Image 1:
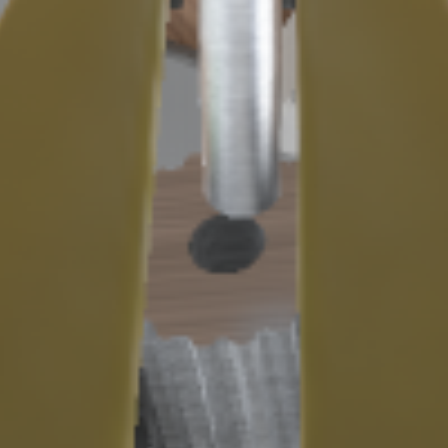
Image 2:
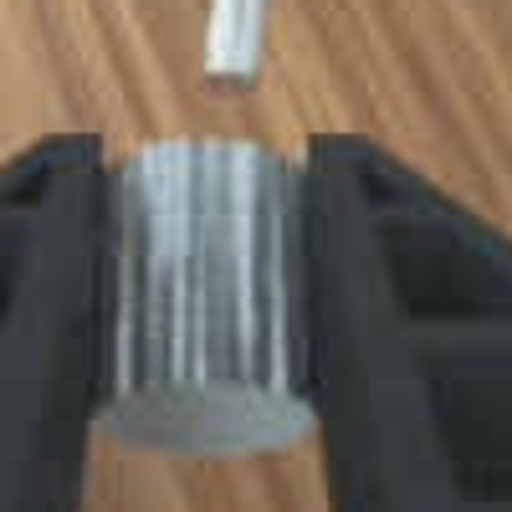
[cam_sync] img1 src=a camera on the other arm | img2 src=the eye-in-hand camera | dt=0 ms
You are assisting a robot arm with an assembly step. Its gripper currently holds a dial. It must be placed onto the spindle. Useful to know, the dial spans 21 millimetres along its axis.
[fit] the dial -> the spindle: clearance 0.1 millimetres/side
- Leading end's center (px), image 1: (227, 243)
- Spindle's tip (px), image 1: (242, 186)
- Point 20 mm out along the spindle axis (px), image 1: (245, 349)
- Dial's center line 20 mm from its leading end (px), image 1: (260, 400)
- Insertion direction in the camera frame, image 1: [0.00, -0.73, -0.68]
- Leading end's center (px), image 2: (204, 185)
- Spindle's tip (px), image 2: (229, 84)
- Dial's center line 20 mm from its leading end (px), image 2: (204, 409)
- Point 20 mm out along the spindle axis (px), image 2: (203, 296)
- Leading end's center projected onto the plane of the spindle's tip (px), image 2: (216, 93)
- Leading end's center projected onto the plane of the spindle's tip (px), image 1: (225, 164)
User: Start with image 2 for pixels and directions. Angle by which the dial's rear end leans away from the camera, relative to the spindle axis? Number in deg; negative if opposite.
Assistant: -2.4
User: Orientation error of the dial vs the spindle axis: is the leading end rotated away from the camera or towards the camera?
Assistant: Away
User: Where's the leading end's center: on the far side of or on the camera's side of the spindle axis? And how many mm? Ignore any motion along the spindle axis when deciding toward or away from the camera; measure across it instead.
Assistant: Far side, 2.1 mm
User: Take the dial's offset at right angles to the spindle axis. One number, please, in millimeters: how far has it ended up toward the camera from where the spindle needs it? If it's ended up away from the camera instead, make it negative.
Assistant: -2.1 mm
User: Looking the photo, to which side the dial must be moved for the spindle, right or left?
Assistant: Right
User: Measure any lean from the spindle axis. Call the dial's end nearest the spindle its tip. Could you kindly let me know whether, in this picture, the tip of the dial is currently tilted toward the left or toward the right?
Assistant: The tip is tilted toward the left.
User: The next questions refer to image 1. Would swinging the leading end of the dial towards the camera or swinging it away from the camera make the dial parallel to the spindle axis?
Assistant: Towards
